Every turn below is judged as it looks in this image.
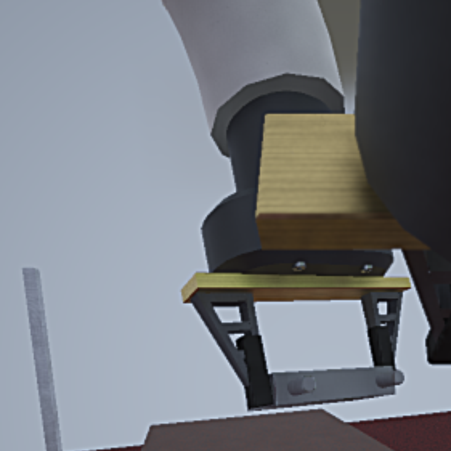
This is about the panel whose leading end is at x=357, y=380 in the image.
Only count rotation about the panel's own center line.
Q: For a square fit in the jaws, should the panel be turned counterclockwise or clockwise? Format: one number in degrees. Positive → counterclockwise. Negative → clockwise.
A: 5
